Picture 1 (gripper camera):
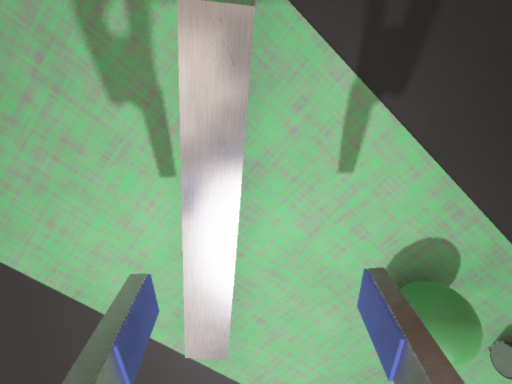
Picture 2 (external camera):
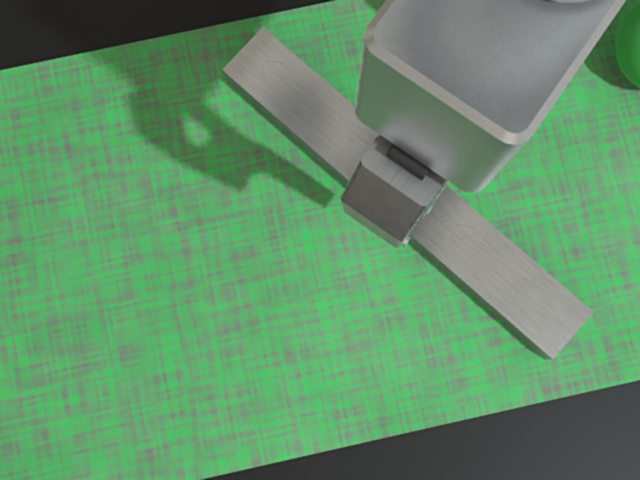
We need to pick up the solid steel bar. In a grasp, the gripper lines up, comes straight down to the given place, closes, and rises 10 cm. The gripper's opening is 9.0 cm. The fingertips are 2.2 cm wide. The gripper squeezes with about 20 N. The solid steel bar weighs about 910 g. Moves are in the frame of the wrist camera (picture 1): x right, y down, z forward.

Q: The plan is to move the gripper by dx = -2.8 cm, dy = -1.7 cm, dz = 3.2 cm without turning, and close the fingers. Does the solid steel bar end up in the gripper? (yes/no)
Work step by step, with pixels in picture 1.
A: Open fingertips: (125, 240) and (287, 236)
Their height above the table: 2.2 cm
Way in: clear.
Between the pads: nothing. They close 0.5 cm short of it.
Answer: no
